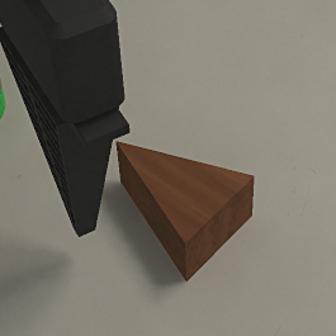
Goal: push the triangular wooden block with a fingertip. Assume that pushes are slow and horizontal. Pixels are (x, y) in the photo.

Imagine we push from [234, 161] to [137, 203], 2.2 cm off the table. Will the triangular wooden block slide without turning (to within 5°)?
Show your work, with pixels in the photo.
In the photo, it goes mostly left.
The center of mass is at [185, 205]. Projected to the push's height, it's at [185, 200].
The push's line passes above the center of mass.
Pushing left, above the center of mass, turns it counterclockwise.
Answer: No.
